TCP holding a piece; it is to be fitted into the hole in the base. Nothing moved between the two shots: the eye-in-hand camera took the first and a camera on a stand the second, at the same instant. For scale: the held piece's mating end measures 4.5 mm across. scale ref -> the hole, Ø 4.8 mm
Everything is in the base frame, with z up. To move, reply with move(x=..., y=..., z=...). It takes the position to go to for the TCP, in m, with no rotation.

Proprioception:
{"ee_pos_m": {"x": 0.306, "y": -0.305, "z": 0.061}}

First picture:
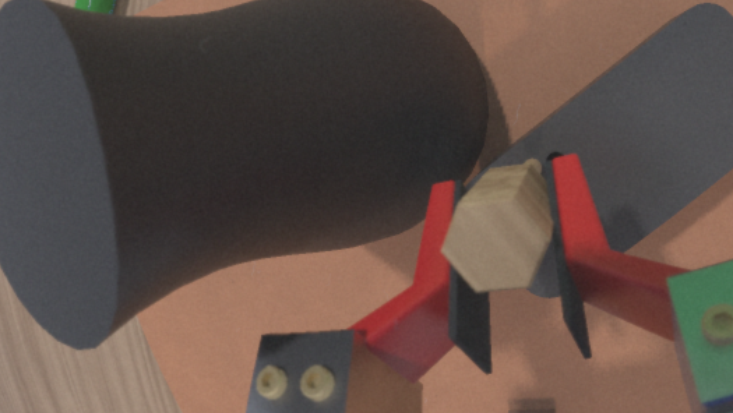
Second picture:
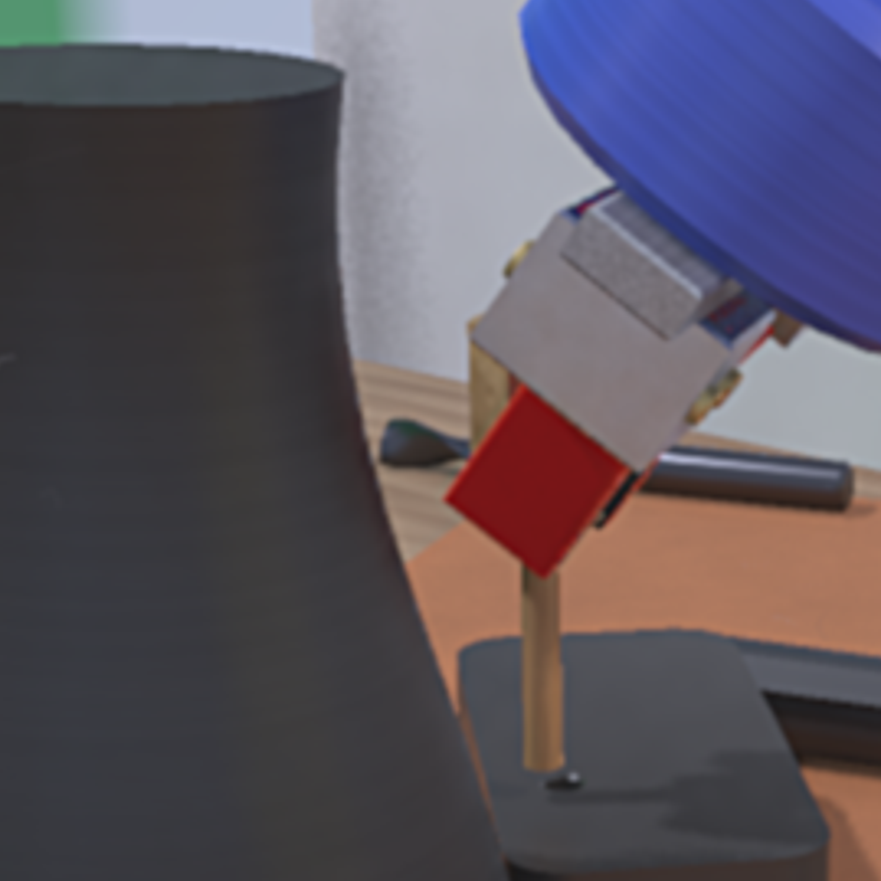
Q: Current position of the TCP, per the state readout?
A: {"x": 0.306, "y": -0.305, "z": 0.061}
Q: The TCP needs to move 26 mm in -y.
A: move(x=0.306, y=-0.331, z=0.061)
